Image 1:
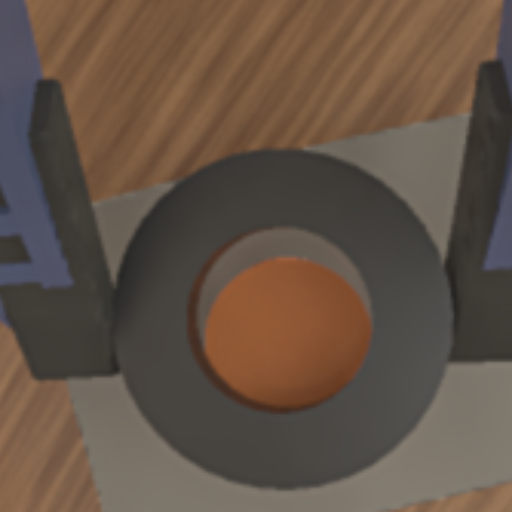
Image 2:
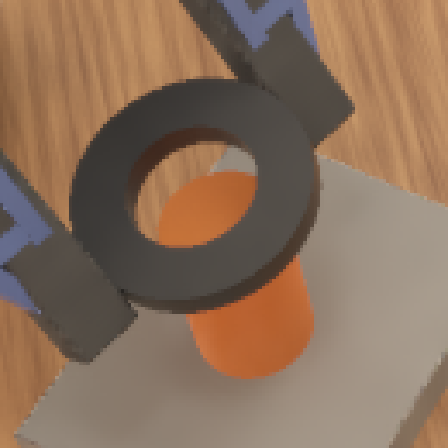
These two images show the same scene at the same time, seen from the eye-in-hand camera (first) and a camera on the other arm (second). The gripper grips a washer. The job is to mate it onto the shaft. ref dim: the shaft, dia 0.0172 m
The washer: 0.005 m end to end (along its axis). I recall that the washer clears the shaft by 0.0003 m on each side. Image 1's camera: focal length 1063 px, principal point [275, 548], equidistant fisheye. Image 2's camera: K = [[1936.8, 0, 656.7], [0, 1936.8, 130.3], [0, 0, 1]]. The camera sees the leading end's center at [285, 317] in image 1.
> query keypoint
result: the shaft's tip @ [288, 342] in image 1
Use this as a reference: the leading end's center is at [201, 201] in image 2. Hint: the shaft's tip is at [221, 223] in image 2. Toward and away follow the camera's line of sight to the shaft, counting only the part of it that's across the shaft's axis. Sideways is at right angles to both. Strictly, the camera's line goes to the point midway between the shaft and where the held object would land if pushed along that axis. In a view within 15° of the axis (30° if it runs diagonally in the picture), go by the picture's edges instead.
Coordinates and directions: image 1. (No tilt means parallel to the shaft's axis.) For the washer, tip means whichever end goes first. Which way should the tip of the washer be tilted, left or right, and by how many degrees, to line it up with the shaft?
Left, 9 degrees
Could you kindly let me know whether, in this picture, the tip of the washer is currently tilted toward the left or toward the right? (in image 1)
The tip is tilted toward the right.
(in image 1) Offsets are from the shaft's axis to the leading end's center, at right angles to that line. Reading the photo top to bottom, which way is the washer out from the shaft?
Toward the top
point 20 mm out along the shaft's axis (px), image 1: [291, 362]
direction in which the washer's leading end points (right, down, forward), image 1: [0.16, -0.28, 0.95]
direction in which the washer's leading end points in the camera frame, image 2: [0.09, 0.47, 0.88]
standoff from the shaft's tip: 3 mm
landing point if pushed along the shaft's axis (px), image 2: [205, 214]
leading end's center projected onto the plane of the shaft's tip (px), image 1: [285, 315]
